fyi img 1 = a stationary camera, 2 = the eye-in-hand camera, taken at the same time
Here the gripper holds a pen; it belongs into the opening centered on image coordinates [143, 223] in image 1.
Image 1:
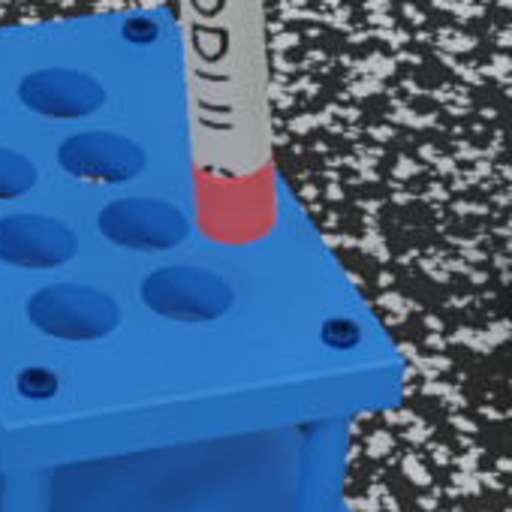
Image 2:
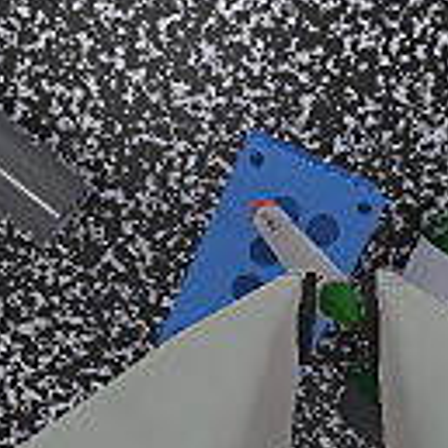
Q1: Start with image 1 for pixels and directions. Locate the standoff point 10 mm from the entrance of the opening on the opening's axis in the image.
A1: (151, 150)
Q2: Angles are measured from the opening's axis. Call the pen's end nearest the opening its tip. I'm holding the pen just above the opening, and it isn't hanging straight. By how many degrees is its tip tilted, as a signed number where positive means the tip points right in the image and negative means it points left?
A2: 8°
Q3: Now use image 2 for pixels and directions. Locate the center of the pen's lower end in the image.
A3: (263, 212)
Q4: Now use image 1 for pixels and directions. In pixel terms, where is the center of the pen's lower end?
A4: (236, 223)
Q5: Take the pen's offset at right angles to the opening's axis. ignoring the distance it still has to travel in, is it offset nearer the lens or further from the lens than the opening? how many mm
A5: nearer the lens, 9 mm
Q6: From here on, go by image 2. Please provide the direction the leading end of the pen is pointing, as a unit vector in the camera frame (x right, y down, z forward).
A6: [-0.26, -0.29, 0.92]
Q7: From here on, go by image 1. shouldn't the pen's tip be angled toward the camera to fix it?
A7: yes
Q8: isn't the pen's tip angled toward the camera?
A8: no
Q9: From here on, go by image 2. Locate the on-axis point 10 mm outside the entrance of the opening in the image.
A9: (264, 258)
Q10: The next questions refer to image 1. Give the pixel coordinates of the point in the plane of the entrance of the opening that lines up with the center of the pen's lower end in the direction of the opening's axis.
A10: (229, 279)
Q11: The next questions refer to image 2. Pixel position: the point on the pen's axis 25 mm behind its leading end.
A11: (278, 230)
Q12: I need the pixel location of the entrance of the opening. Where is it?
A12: (265, 251)
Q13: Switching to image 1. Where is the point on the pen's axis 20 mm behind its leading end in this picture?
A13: (227, 86)
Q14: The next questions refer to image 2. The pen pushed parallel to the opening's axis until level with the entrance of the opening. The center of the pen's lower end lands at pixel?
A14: (264, 208)
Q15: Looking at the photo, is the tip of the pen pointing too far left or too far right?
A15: It's pointing too far left.
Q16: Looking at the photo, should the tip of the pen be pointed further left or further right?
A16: It should be pointed further right.
